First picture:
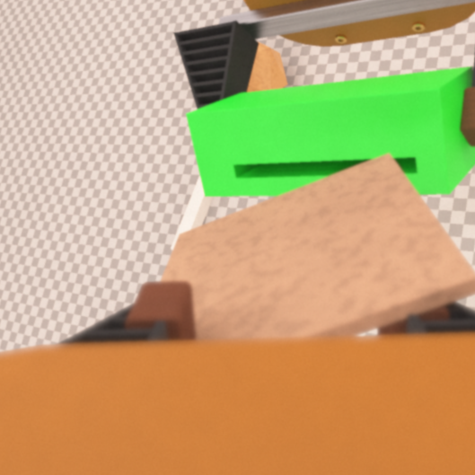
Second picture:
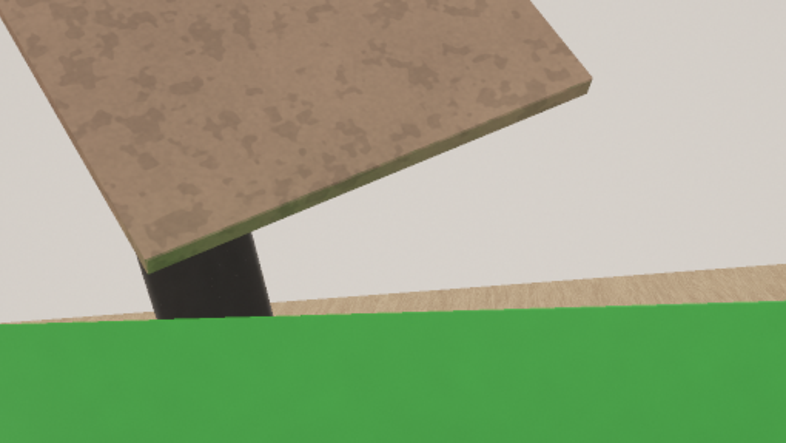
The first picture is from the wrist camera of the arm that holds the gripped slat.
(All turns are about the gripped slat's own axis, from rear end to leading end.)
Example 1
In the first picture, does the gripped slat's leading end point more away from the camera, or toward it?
Away
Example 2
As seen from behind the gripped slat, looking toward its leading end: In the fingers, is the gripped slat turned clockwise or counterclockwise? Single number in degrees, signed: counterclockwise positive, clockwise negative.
20.0
